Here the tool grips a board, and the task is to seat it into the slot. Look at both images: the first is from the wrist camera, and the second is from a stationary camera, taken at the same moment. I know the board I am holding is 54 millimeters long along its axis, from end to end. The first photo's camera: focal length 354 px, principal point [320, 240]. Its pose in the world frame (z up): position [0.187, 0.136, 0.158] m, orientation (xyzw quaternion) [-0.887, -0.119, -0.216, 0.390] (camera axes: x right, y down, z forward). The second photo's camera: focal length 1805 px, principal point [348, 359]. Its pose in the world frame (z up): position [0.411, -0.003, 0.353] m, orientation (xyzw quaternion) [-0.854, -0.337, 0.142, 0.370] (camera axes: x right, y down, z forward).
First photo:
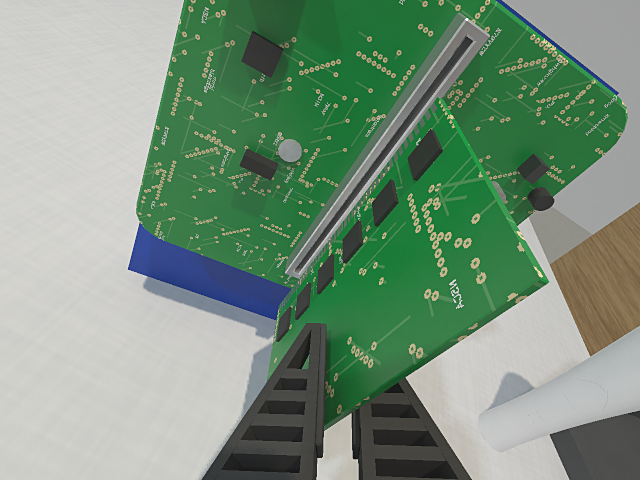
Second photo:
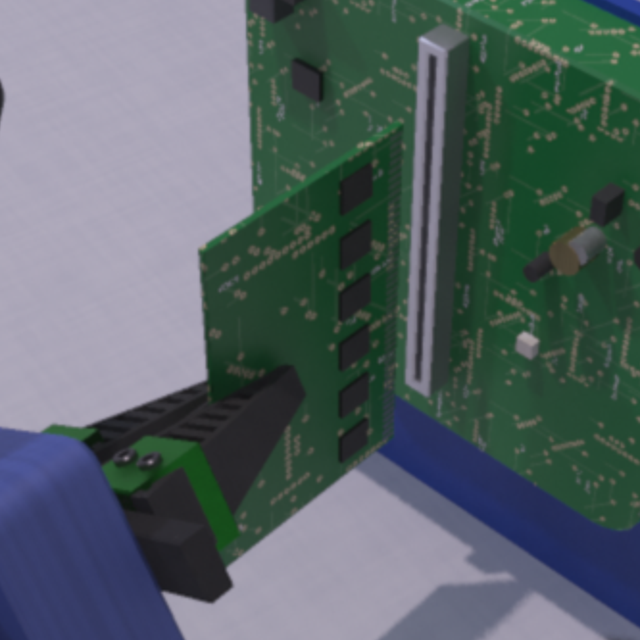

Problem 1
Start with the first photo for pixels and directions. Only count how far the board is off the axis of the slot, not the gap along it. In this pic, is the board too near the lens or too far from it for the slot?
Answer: Too far
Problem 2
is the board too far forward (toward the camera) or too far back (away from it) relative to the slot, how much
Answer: too far back, 9.4 mm
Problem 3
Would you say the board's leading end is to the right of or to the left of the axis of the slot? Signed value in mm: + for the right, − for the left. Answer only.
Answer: -6.6
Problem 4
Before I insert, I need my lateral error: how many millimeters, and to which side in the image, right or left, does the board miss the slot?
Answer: 6.6 mm, left
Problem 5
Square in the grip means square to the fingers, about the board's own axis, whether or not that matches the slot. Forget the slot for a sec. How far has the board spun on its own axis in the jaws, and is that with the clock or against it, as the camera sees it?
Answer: 30 degrees with the clock
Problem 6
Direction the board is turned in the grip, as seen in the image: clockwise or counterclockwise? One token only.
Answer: clockwise
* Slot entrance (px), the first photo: [361, 185]
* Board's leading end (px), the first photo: [340, 228]
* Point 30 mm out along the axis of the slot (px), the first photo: [366, 257]
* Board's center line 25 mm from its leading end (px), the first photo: [340, 293]
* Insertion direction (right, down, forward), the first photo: [0.04, -0.67, 0.74]
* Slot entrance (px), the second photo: [423, 232]
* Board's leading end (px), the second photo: [395, 290]
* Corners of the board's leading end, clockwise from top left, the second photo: [397, 128], [403, 131], [394, 430], [389, 427]
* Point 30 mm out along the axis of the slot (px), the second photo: [325, 301]
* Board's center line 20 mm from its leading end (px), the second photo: [331, 336]
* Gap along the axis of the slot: 7.9 mm
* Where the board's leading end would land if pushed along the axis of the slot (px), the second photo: [420, 273]
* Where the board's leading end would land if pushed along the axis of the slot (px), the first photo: [340, 212]
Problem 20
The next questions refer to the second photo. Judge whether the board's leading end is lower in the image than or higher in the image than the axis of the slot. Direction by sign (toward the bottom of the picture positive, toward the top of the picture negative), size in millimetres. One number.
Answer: +6.7
